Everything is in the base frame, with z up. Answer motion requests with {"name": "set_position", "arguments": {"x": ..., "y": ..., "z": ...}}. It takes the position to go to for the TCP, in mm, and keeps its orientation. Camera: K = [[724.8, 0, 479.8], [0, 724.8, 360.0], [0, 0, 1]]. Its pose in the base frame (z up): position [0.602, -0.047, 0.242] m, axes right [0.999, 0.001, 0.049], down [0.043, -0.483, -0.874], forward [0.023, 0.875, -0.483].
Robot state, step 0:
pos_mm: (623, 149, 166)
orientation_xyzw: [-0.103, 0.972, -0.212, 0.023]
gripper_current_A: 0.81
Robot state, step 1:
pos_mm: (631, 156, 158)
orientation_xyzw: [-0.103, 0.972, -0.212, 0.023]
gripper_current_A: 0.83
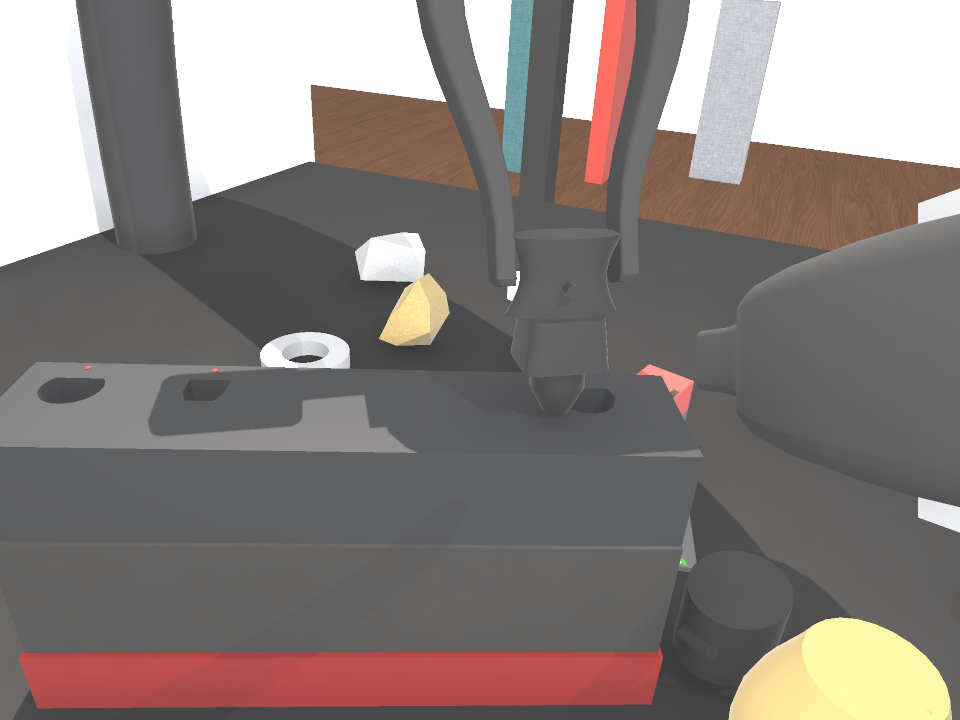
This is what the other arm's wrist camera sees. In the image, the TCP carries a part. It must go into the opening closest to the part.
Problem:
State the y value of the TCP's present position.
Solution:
156
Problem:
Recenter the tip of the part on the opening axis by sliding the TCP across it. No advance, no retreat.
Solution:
{"name": "set_position", "arguments": {"x": 643, "y": 167, "z": 158}}
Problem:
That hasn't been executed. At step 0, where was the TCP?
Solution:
(623, 149, 166)
